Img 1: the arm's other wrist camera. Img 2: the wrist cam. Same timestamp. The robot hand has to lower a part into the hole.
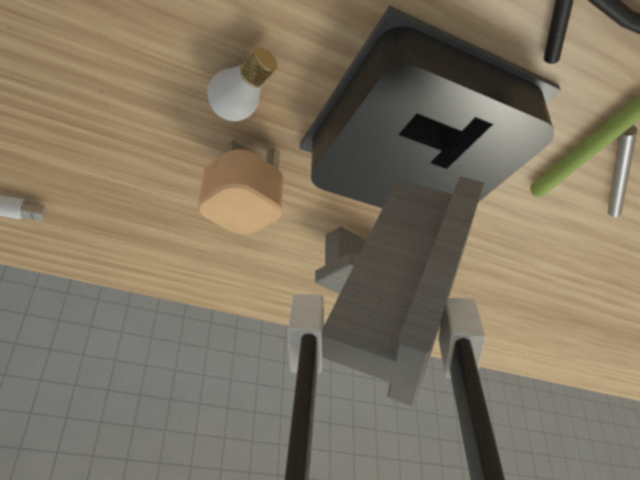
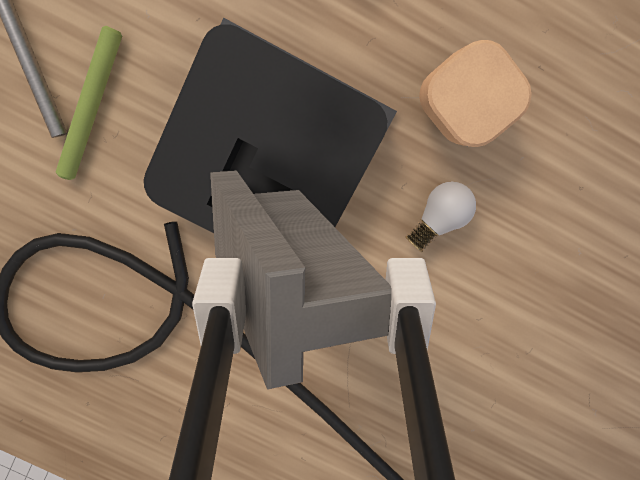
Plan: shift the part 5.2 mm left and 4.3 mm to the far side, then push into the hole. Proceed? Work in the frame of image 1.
No. That move goes the wrong way. Tilt the part's rear end 18° right and 16° to the far side, pivoting on its leading end. Twist it 27° clockwise, as seen from its rear end. Move the part 5.2 mm right and 4.3 mm to the far side. Then slide it straight in.
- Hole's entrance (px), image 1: (438, 136)
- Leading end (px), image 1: (434, 202)
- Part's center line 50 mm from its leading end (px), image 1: (398, 292)
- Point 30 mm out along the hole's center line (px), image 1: (446, 189)
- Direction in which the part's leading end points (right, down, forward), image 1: [0.39, -0.66, 0.64]
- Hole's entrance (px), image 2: (255, 188)
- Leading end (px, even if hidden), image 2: (256, 210)
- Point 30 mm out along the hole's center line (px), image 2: (244, 199)
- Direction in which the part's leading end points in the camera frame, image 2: [-0.34, -0.40, 0.85]
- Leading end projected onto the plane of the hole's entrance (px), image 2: (269, 195)
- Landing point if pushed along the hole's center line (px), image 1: (426, 131)
